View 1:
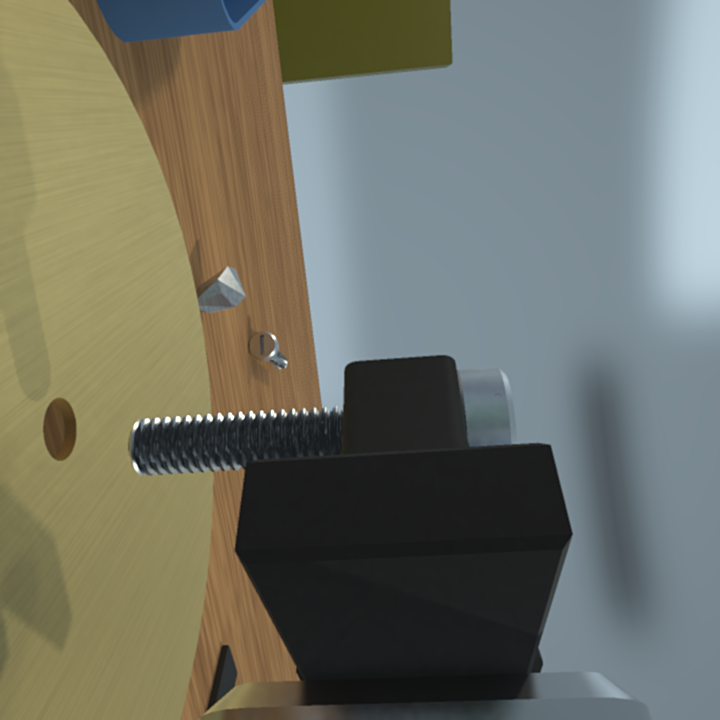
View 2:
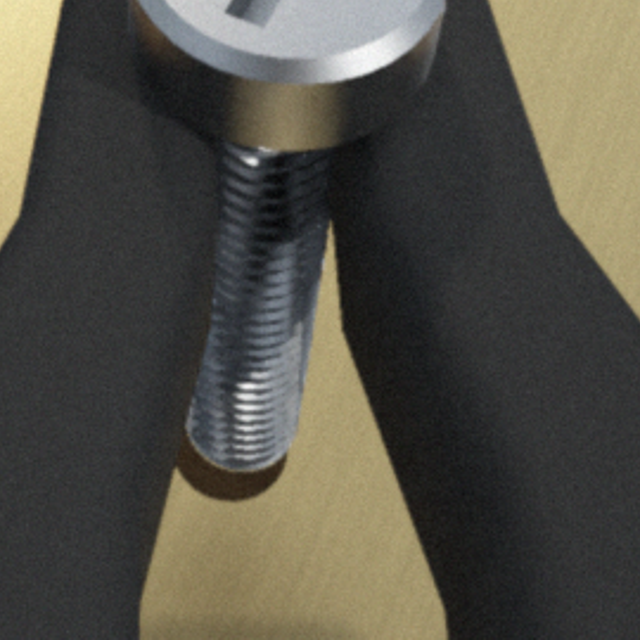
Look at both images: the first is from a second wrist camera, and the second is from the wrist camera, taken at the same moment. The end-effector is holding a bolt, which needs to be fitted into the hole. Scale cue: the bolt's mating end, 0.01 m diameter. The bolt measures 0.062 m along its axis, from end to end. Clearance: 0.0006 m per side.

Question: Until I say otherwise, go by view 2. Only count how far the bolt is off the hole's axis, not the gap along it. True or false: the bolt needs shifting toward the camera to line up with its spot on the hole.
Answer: False
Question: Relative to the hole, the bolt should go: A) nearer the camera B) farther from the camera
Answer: B
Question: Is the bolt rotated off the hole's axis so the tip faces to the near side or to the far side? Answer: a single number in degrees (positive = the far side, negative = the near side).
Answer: 0
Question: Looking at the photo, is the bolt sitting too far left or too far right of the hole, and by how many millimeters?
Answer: Too far right, 0.8 mm
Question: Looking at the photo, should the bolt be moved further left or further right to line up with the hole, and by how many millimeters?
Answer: Further left, 0.8 mm
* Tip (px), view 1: [139, 447]
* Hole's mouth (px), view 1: [60, 429]
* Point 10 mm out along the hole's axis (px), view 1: [115, 425]
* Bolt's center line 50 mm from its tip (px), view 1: [433, 429]
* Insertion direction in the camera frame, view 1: [-0.99, 0.07, 0.08]
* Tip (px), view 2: [240, 420]
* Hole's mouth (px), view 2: [229, 444]
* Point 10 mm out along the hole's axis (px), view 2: [233, 396]
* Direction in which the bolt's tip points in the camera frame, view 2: [0.00, 0.67, 0.74]
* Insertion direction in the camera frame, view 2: [0.00, 0.67, 0.74]
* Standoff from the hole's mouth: 15.5 mm
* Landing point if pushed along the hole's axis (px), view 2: [233, 494]
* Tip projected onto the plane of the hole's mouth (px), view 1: [52, 452]
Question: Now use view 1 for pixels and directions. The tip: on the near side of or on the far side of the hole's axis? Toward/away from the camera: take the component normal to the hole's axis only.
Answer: Near side
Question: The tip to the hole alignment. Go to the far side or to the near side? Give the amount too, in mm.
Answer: Far side, 2.8 mm
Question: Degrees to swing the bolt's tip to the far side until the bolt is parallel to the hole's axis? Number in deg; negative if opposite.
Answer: 0
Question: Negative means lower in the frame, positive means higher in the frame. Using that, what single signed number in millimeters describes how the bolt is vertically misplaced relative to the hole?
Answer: -4.0 mm
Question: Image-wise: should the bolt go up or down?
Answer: Up
